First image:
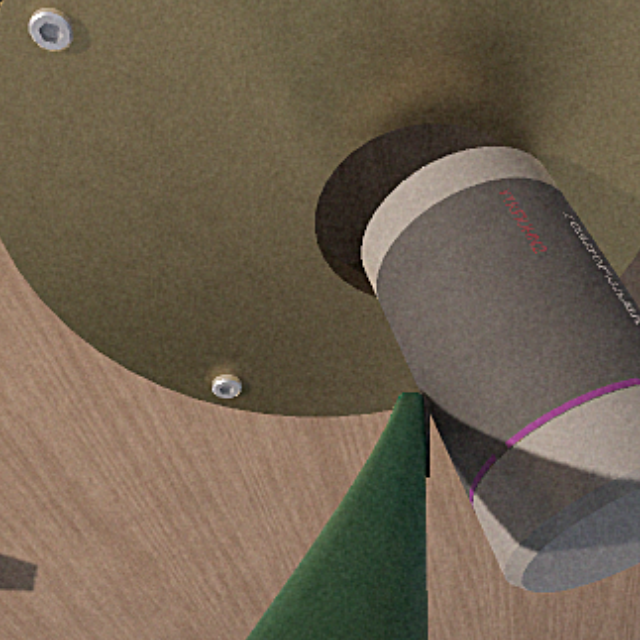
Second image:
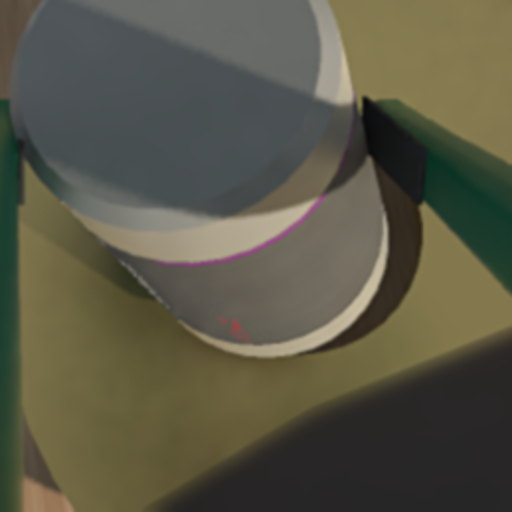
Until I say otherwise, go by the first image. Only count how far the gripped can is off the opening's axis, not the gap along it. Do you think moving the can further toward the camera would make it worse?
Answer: Yes

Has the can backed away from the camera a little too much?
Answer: No

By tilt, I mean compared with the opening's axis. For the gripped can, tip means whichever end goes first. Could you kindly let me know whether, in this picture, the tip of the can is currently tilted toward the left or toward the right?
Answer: The tip is tilted toward the left.

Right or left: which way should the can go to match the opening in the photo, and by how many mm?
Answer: Left, 5.8 mm

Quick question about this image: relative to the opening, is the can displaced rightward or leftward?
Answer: It's displaced rightward.

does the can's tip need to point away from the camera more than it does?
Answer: yes

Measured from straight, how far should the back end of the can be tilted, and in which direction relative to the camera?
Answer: 11.5°, toward the camera

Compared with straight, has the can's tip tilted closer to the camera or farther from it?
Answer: Closer to the camera.
